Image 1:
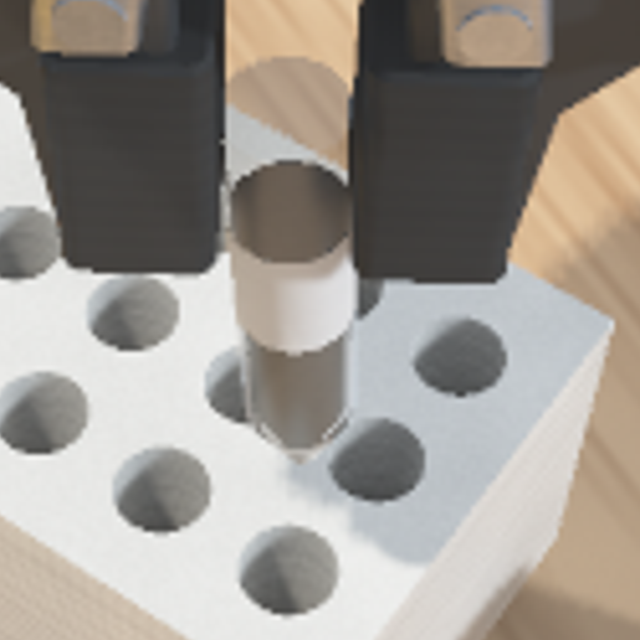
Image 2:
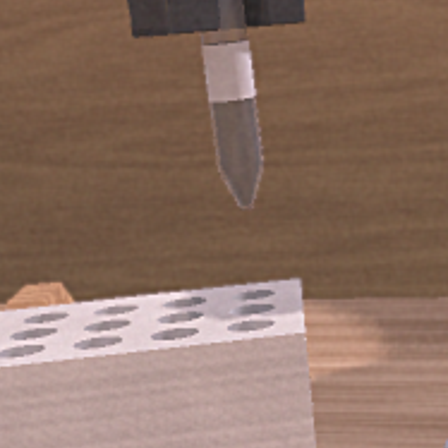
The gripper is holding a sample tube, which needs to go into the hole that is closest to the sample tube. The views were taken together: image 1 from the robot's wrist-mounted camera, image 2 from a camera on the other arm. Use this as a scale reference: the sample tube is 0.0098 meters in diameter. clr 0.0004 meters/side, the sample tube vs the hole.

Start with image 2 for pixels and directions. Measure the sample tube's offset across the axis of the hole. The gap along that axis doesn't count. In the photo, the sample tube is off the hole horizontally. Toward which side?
The right side

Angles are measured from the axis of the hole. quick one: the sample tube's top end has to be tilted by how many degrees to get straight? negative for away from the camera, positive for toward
-2°

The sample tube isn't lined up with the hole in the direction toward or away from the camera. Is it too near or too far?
Too near

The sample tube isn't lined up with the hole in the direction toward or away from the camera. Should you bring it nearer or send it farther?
Farther

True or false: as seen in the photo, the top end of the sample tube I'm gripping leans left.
True

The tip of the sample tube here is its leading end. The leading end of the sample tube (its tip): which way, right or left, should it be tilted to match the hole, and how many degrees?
Left, 2°

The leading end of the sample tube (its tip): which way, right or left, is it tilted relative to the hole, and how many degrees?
Right, 2°
